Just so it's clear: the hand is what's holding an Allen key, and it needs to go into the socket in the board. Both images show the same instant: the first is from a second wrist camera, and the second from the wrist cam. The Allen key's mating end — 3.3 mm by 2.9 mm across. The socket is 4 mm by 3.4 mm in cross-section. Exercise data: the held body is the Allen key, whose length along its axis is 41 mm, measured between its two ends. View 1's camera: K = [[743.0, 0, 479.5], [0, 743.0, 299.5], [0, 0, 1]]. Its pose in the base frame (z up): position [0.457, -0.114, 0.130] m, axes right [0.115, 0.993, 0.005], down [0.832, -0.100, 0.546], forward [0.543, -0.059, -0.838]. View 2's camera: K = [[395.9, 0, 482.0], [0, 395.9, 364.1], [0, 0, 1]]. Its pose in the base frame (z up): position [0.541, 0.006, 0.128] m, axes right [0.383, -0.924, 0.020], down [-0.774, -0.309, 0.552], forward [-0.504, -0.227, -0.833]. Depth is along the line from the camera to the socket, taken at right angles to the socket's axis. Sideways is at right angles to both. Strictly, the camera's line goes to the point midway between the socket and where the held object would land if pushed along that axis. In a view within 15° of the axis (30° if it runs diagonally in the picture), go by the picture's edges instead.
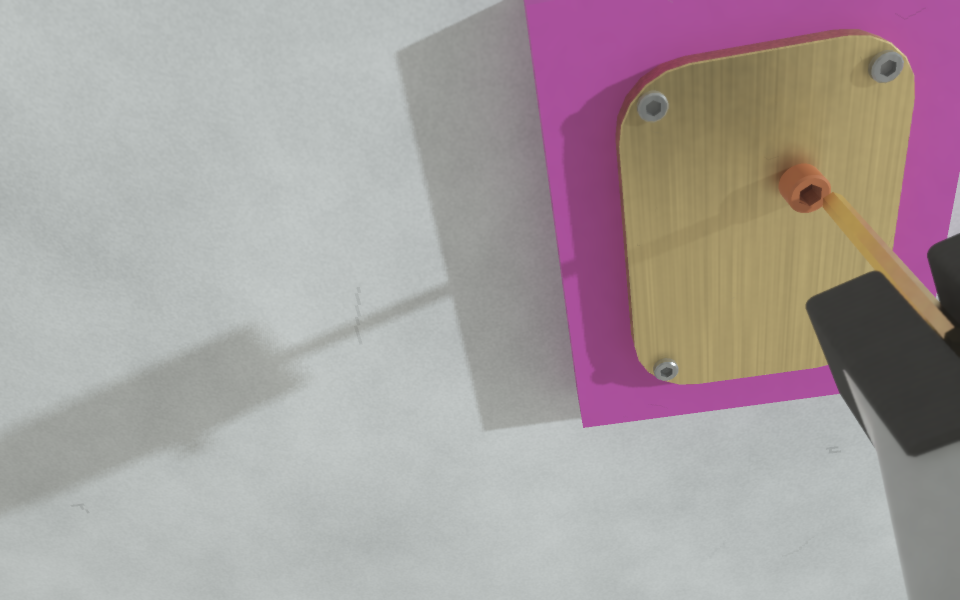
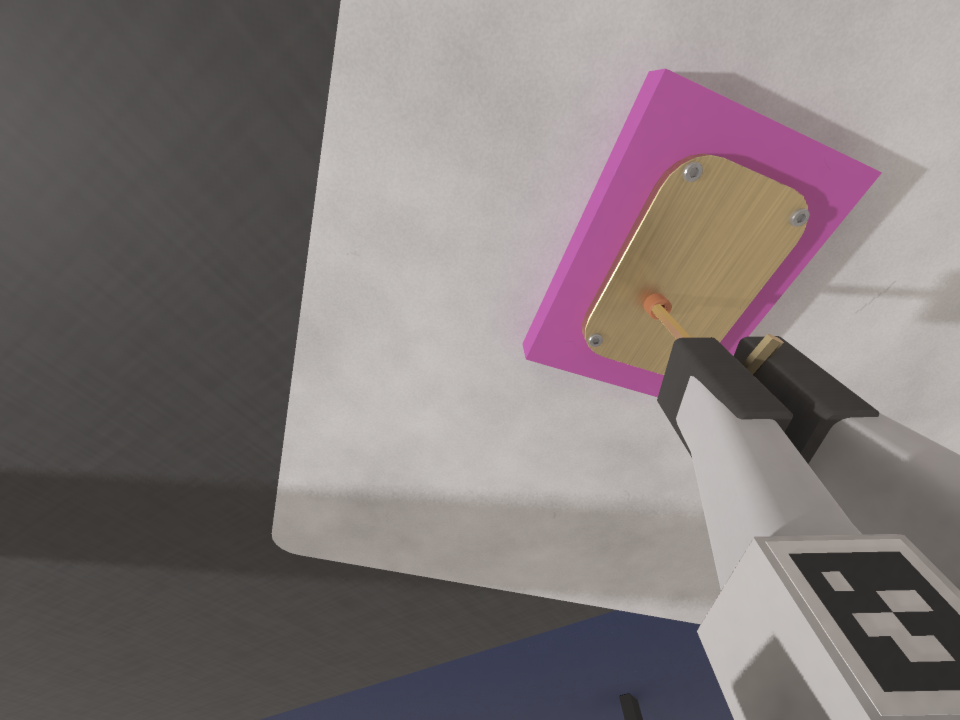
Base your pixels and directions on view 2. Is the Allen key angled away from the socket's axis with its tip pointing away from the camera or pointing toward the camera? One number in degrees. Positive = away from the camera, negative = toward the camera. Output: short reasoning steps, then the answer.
Tip at (656, 308)
10 mm back along its center line: (671, 324)
If it were straight, that would be at (670, 324)
The difference has a component of 0.9 px away from the camera
At about 2.94 px/mm, that's 0.9 / 2.94 = 0.3 mm
Its tail end leans asin(0.3 / 10) = 2° that way, so its tip points toward the camera
Answer: -2

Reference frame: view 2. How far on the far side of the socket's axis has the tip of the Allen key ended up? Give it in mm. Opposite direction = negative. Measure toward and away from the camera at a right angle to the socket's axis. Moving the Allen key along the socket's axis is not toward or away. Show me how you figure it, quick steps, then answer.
View 2: tip at (656, 308), socket at (660, 310)
View 1: tip at (831, 200), socket at (810, 195)
Let g be the gap along the axis, d the offset away from view 2's camera, and s the offset to the right in view 2
s ≈ -0.6 mm
In view 2 it looks -1.2 mm out along the axis: 0.58 g + 0.81 d = -1.2
In view 1 it looks 2.7 mm out along the axis: 0.56 g - 0.72 d + 0.41 s = 2.7
Solving: g = 1.7 mm, d = -2.7 mm
Answer: -2.7

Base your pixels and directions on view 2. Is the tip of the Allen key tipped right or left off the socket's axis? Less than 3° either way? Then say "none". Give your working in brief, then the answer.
Tip at (656, 308)
10 mm back along its center line: (671, 324)
If it were straight, that would be at (670, 324)
The difference has a component of 0.1 px right
At about 3.95 px/mm, that's 0.1 / 3.95 = 0.0 mm
Its tail end leans asin(0.0 / 10) = 0° that way
Answer: none
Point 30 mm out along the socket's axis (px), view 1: (899, 296)
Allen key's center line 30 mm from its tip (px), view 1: (921, 303)
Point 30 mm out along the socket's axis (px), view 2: (710, 365)
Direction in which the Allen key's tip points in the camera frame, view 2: [-0.04, -0.57, 0.82]
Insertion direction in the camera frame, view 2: [-0.02, -0.55, 0.83]
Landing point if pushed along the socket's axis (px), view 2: (654, 305)
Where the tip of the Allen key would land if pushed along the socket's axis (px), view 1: (827, 195)

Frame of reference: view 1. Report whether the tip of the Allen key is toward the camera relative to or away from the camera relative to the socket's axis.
Away

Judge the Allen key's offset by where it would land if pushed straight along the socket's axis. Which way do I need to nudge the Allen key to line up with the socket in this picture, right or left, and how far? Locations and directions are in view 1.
Left, 1.8 mm
